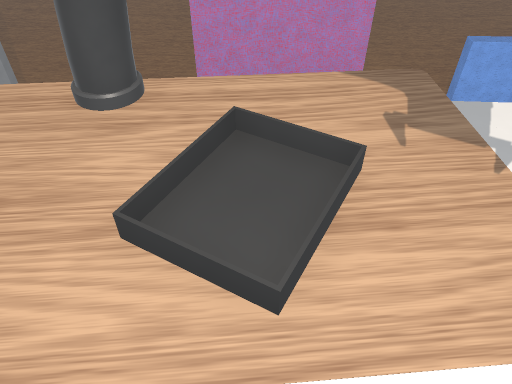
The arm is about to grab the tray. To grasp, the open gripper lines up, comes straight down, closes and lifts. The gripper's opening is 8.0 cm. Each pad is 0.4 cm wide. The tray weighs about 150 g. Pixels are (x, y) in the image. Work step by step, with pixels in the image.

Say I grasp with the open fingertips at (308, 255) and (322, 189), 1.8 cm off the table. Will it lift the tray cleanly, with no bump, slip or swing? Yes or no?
Way in: a finger hits the tray at (307, 244).
Answer: No
